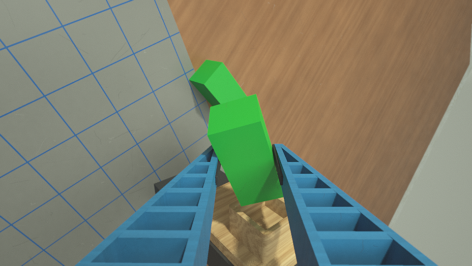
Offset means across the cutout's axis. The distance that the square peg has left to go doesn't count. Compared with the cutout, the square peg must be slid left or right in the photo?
Right

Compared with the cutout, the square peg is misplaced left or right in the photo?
Left

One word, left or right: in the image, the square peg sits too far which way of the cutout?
left

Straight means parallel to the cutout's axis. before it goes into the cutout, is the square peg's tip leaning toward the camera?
no

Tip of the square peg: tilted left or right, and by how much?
Right by 15.2°

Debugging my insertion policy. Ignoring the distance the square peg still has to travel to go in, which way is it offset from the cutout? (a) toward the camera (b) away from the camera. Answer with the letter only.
b
